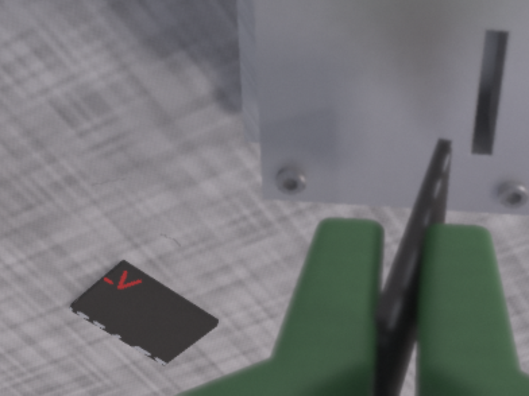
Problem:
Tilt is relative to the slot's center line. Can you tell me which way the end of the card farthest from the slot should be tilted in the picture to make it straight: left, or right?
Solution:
Right
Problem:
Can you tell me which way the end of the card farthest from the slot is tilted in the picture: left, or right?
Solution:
Left
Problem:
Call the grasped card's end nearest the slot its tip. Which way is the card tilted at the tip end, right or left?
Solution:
Right
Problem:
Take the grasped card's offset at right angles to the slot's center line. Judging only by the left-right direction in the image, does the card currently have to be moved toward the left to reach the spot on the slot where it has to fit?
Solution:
No
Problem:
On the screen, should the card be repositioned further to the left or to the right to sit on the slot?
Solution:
It should be repositioned further to the right.
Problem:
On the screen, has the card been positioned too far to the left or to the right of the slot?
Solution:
It has been positioned too far to the left.
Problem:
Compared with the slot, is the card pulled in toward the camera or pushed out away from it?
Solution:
Pushed out
